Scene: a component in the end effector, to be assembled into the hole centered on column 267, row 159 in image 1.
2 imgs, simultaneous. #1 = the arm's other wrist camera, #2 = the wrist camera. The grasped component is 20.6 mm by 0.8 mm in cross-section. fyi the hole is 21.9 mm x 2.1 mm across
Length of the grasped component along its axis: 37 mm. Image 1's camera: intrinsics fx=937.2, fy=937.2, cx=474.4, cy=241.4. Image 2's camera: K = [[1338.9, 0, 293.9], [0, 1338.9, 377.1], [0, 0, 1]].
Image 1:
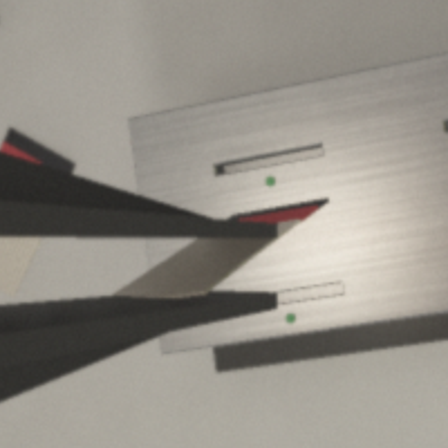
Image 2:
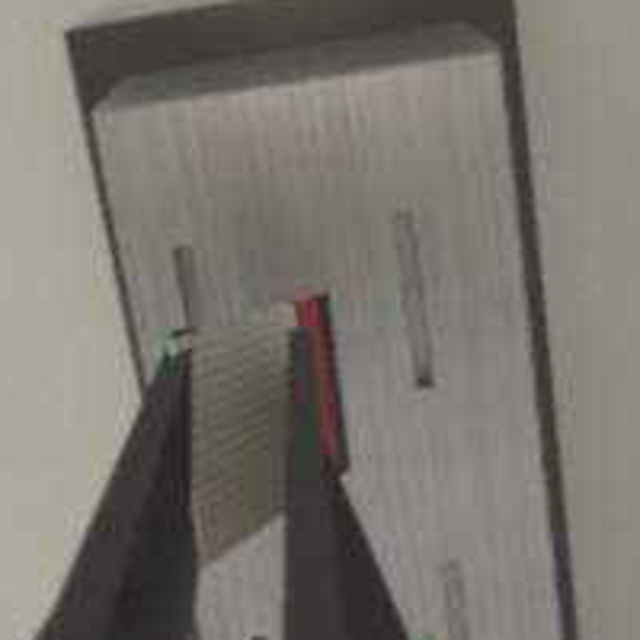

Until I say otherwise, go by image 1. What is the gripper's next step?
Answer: Swing the component's tail end 24° toward the top of the picture and 5° nearer to the camera, pivoting on its tip. Move the component 8.4 mm toward the top of the picture and 8.0 mm further from the camera. Then push it straight in.
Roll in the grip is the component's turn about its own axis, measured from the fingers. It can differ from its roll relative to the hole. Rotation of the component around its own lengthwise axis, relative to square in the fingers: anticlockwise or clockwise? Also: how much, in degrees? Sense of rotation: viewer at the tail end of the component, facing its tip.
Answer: anticlockwise, 8°
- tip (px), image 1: (280, 208)
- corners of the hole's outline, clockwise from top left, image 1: (214, 164), (320, 144), (322, 155), (215, 175)
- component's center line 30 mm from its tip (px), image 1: (179, 278)
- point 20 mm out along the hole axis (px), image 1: (217, 149)
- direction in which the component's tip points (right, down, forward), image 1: [0.33, -0.39, 0.86]
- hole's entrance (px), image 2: (414, 302)
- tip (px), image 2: (336, 381)
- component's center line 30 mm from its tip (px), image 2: (222, 438)
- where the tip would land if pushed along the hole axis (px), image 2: (334, 355)
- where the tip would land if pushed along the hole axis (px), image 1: (300, 210)
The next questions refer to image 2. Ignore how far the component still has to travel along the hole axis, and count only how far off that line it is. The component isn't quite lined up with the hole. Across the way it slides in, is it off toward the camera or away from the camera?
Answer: away
